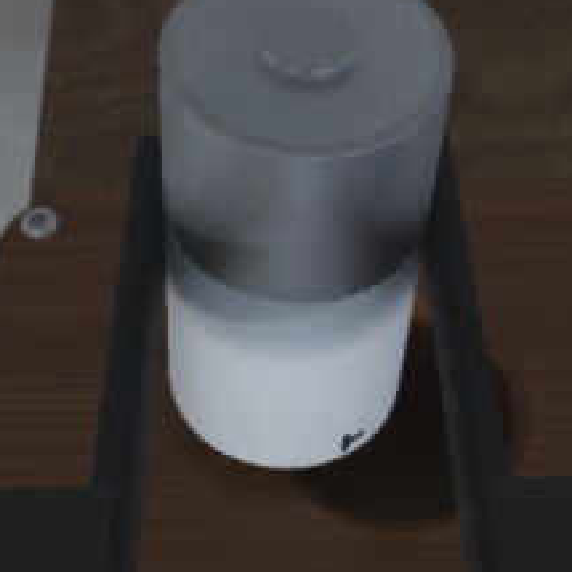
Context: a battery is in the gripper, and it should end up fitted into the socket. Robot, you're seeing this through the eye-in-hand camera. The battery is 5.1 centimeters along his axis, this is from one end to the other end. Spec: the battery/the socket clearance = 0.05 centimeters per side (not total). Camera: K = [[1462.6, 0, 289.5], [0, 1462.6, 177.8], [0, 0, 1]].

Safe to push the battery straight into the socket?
No. Tilt the battery's rear end 3° left and 5° to the near side, pivoting on its tip. Shift the battery 12.8 mm right and 2.5 mm to the near side. Then guide it straight in.
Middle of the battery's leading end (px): (284, 369)
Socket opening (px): (396, 404)
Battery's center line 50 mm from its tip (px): (306, 47)
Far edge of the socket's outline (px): (396, 304)
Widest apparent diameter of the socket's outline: 239 px
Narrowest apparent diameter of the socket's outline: 210 px
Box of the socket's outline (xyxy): [278, 304, 515, 515]
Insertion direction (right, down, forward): [0.01, 0.60, 0.80]
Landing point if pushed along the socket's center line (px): (284, 382)
